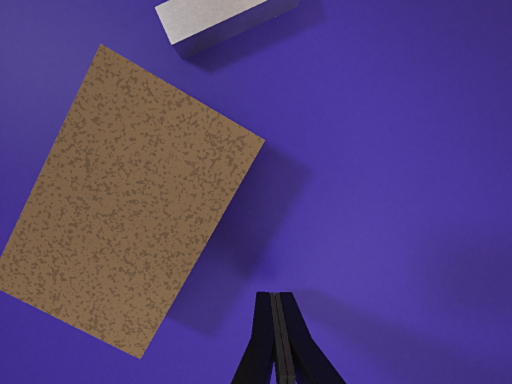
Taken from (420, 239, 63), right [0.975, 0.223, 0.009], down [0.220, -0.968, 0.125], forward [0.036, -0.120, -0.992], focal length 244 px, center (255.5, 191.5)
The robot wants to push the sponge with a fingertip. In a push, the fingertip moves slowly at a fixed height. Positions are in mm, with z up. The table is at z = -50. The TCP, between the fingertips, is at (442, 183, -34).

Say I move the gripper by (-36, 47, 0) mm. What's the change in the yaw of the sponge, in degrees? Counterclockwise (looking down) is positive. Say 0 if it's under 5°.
21
